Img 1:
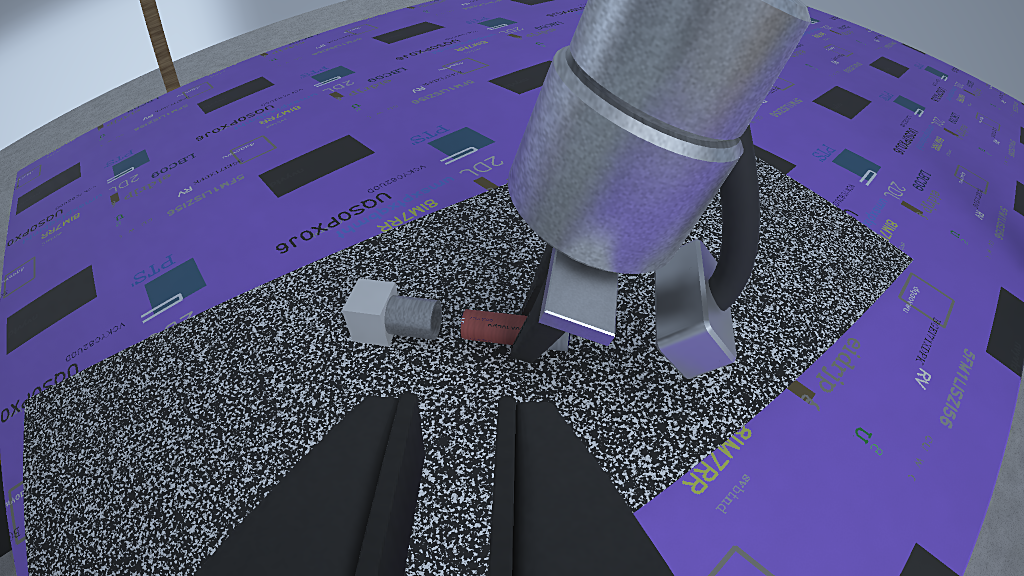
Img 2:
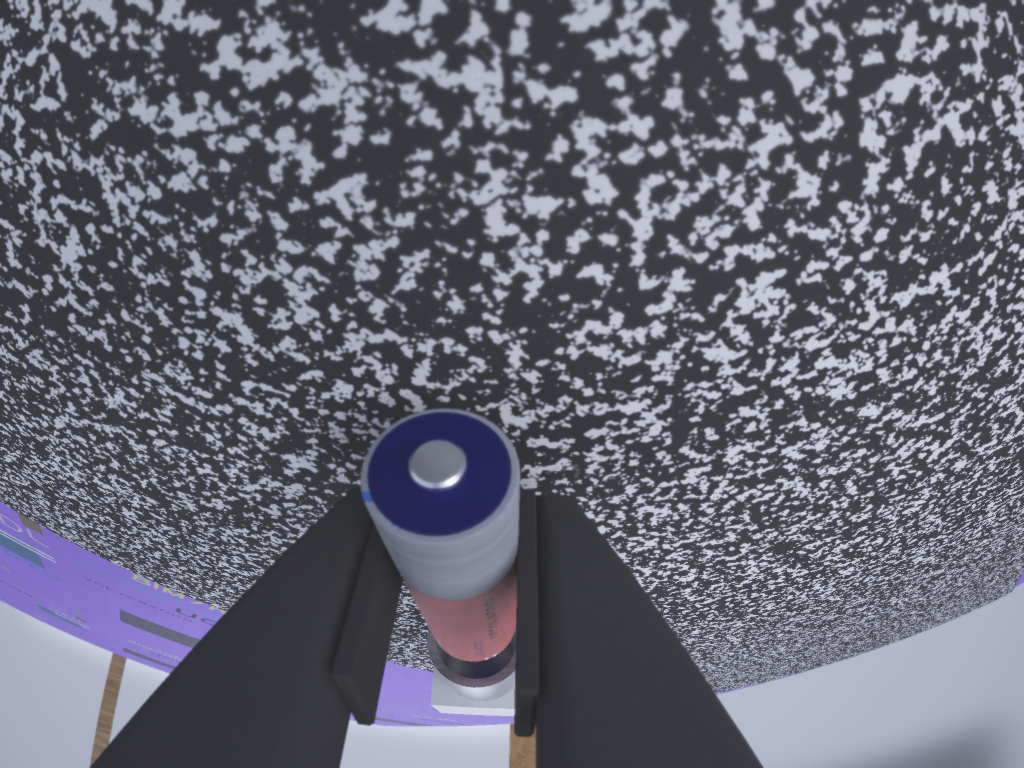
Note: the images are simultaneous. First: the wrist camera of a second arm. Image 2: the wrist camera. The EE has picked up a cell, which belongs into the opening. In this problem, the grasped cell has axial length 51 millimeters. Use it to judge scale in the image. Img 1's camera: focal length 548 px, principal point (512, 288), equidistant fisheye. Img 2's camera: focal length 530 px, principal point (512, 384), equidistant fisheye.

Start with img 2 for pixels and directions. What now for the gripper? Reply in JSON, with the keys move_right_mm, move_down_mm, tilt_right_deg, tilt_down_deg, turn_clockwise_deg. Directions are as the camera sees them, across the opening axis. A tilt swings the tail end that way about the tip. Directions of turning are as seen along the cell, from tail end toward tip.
{"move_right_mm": -0.4, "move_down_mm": 0.1, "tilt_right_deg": 0, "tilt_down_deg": 0, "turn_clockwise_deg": 0}
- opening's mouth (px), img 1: (436, 320)
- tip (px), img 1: (463, 324)
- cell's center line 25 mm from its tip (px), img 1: (516, 330)
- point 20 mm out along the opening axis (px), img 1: (476, 324)
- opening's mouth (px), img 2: (476, 640)
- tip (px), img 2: (473, 622)
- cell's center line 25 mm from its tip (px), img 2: (461, 571)
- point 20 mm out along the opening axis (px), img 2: (468, 612)
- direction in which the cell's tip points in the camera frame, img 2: [0.00, 0.66, 0.75]
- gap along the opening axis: 13.7 mm
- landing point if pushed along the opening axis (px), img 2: (478, 639)
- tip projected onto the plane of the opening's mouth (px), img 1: (436, 320)
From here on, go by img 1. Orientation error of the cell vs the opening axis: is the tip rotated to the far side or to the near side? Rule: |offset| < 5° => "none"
none
